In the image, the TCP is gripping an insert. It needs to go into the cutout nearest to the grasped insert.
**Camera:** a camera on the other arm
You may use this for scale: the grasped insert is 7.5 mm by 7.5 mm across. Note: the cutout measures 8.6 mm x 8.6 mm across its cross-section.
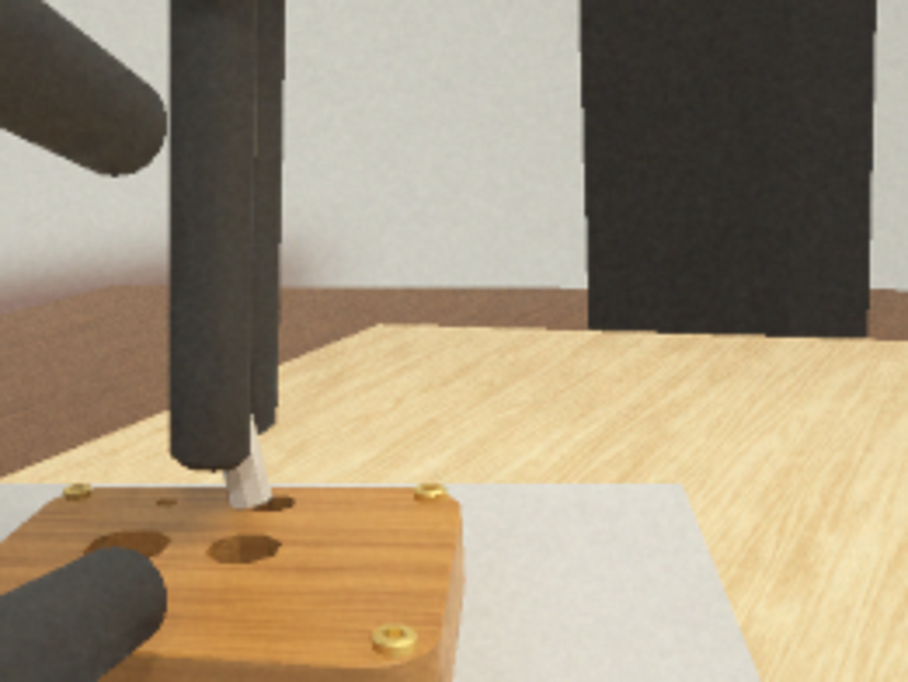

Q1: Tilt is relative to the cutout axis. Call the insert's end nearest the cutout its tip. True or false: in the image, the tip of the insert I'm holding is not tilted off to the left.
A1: True

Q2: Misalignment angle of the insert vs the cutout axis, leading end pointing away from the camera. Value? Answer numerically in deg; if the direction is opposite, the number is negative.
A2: -1

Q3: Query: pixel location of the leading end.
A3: [251, 501]

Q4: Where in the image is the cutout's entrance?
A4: [271, 503]

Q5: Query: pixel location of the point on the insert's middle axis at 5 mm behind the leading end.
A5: [245, 476]

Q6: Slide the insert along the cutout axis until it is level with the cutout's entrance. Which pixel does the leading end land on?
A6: [252, 507]
